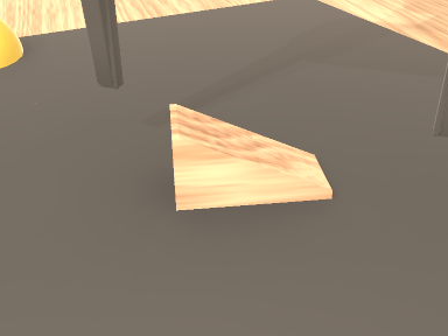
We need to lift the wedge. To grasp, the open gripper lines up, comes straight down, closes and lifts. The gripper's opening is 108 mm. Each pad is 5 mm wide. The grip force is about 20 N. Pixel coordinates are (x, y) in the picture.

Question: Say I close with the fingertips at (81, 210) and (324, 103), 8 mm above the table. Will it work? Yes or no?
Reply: No
